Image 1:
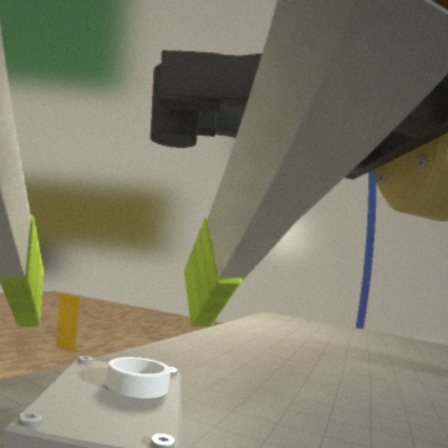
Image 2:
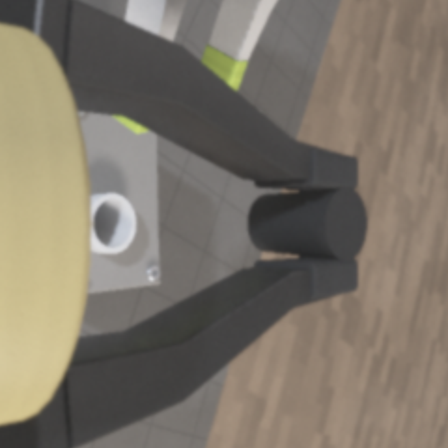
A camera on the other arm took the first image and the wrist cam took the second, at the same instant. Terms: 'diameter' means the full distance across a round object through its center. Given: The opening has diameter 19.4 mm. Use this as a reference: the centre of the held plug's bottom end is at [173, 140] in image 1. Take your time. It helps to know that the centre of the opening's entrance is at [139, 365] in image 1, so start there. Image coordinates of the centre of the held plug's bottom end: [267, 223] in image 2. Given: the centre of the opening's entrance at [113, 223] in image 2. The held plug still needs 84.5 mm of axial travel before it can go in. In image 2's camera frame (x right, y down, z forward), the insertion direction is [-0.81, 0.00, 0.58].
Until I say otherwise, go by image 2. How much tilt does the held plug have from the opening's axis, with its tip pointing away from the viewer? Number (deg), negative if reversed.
2

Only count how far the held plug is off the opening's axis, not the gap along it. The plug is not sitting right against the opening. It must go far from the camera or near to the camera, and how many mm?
Far from the camera, by 4.6 mm.

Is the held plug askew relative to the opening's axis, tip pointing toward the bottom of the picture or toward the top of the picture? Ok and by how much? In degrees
up, 1°

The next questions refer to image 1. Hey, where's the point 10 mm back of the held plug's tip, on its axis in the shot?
[175, 116]

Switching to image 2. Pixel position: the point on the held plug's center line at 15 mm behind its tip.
[307, 223]

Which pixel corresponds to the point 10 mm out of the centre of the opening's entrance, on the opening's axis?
[127, 223]

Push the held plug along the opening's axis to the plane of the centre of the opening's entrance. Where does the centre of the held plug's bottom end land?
[103, 223]

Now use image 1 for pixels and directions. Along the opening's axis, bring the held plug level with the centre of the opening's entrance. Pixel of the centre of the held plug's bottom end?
[151, 367]
